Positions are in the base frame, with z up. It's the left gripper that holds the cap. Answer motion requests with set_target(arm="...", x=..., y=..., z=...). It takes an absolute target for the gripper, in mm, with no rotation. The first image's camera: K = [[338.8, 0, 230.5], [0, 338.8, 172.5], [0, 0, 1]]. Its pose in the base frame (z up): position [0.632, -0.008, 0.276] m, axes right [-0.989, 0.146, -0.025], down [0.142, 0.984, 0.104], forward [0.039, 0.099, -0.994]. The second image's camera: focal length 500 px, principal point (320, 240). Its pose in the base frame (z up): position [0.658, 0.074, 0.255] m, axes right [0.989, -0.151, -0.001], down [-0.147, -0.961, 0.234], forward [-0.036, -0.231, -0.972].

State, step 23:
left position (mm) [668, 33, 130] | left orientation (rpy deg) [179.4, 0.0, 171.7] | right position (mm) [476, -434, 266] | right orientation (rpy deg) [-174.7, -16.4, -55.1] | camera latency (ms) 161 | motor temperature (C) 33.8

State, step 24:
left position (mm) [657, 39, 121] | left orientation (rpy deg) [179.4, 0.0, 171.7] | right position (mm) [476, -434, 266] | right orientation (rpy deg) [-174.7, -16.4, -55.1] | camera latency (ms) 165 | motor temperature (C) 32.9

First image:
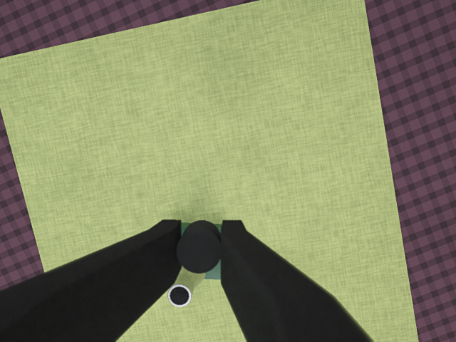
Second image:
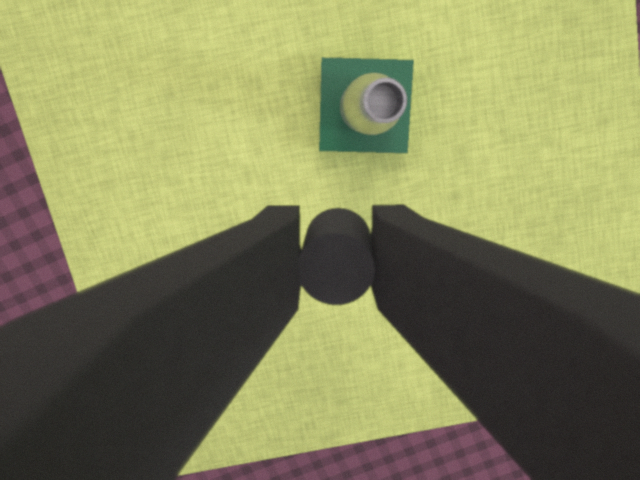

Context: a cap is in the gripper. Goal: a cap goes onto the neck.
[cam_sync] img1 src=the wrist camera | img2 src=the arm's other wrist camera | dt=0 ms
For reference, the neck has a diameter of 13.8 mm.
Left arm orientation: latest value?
[179.4, 0.0, 171.7]
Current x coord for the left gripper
657 mm
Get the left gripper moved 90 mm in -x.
set_target(arm="left", x=567, y=39, z=121)
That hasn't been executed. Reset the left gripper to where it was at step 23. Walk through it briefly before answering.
Now at [657, 39, 121]
Move by [11, -6, 9]
x: 657 + 11 = 668
y: 39 - 6 = 33
z: 121 + 9 = 130
Answer: set_target(arm="left", x=668, y=33, z=130)
